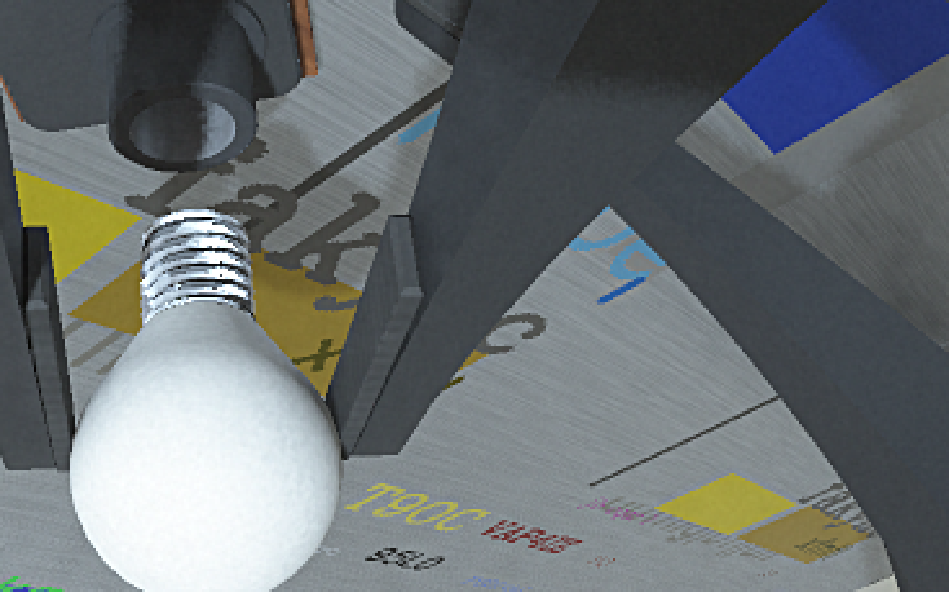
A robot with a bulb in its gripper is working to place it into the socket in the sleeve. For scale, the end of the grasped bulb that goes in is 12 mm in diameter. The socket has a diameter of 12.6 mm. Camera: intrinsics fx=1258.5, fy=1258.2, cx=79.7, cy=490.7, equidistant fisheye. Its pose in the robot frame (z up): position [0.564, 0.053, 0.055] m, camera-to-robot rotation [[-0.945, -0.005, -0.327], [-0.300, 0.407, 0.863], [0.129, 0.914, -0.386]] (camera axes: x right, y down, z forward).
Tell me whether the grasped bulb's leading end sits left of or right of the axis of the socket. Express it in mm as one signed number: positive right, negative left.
0.4

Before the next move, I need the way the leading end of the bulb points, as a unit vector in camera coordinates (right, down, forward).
[0.00, -0.91, 0.42]

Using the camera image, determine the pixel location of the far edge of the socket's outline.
[185, 161]

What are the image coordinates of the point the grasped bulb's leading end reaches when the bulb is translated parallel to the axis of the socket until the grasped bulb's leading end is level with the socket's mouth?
[184, 105]

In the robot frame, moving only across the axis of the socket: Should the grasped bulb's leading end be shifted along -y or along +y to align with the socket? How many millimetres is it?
4.7 mm +y

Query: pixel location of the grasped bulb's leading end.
[194, 239]

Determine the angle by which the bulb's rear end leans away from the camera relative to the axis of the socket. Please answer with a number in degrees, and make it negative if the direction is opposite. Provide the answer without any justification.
-4

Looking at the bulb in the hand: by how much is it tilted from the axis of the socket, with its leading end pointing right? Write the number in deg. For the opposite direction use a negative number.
0

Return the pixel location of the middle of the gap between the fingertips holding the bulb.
[201, 435]

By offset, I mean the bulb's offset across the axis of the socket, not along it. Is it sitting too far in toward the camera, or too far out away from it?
Too far in toward the camera

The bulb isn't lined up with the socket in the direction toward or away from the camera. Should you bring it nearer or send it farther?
Farther

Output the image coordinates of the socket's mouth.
[183, 131]

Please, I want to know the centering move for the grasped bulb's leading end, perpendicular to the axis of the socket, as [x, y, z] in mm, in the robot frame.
[-1.6, 4.7, -0.1]

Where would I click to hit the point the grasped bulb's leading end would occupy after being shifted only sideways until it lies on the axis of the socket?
[191, 263]

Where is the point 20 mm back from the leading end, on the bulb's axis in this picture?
[202, 402]

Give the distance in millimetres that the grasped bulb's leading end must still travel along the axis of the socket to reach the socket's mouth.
18.6 mm

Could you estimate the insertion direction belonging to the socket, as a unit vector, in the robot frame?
[-0.10, -0.06, -0.99]

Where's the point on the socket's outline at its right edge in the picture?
[235, 128]

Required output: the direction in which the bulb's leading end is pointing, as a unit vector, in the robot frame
[-0.14, -0.01, -0.99]
